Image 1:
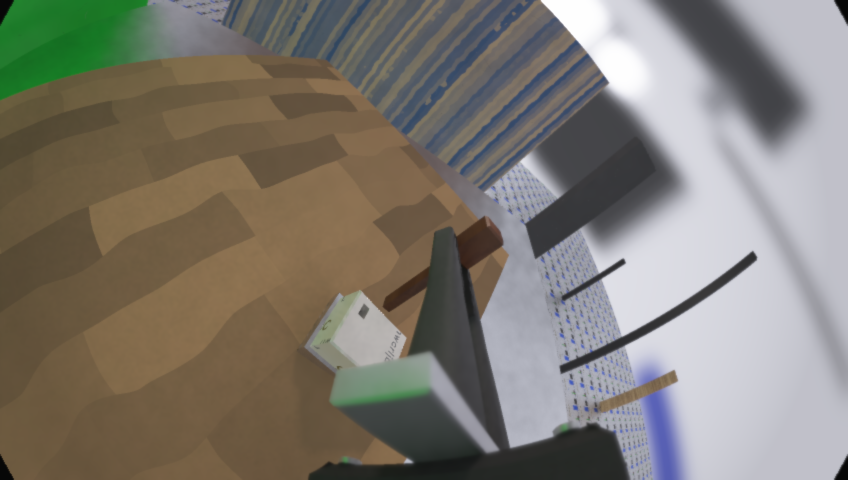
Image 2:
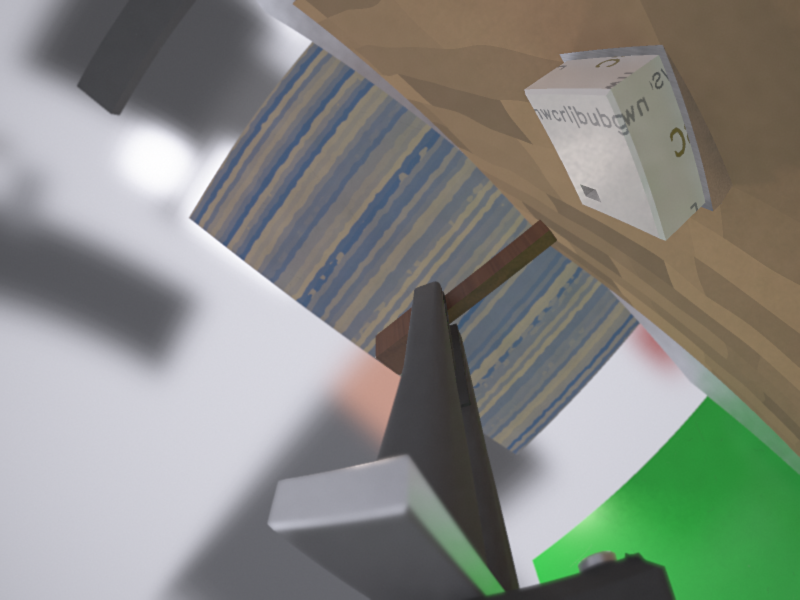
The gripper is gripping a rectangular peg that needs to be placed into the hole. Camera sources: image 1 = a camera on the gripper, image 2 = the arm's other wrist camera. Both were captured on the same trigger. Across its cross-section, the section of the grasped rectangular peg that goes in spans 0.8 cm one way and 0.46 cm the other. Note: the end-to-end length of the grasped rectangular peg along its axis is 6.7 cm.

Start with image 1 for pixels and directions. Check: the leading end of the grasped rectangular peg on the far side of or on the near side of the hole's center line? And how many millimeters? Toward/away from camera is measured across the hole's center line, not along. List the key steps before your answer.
Image 1: tip at [386, 304], hole at [363, 311]
Image 2: tip at [548, 229], hole at [590, 193]
Let g be the gap along the axis, d the offset away from image 1's camera, and s the offset downward in image 1
s ≈ 0.6 mm
In image 1 it looks 12.3 mm out along the axis: 0.69 g + 0.73 d = 12.3
In image 2 it looks 0.6 mm across the axis (down is positive): -0.92 d - 0.4 s = 0.6
Solving: g = 18.8 mm, d = -0.9 mm
Answer: near side, 0.9 mm
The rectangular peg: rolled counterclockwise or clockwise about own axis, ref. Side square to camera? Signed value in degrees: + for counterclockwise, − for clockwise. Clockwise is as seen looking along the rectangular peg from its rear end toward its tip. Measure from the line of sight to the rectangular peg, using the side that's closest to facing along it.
25
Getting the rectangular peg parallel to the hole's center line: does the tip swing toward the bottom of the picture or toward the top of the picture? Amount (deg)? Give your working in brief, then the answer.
Tip at [386, 304]
50 mm back along its center line: [464, 251]
If it were straight, that would be at [471, 274]
The difference has a component of 24.5 px toward the top of the picture
At about 2.32 px/mm, that's 24.5 / 2.32 = 10.6 mm
Its rear end leans asin(10.6 / 50) = 12° that way, so its tip points toward the bottom of the picture
Answer: up, 12°
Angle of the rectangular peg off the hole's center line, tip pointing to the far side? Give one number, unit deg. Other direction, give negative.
-5
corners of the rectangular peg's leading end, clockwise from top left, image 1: [385, 297], [391, 302], [388, 312], [382, 307]
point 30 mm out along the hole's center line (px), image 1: [403, 297]
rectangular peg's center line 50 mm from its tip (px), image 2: [423, 327]
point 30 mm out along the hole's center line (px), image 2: [519, 250]
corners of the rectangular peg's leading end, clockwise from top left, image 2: [540, 219], [550, 229], [557, 240], [547, 229]
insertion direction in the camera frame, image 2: [0.78, -0.61, -0.10]
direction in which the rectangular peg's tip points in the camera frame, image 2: [0.73, -0.60, -0.33]
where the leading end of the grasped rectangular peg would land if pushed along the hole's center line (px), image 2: [592, 193]
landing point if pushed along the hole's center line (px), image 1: [363, 312]
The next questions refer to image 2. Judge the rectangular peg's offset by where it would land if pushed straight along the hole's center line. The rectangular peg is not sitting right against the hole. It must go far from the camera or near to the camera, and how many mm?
Far from the camera, by 0.9 mm.
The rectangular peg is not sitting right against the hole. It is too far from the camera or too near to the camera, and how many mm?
Too near to the camera, by 0.9 mm.
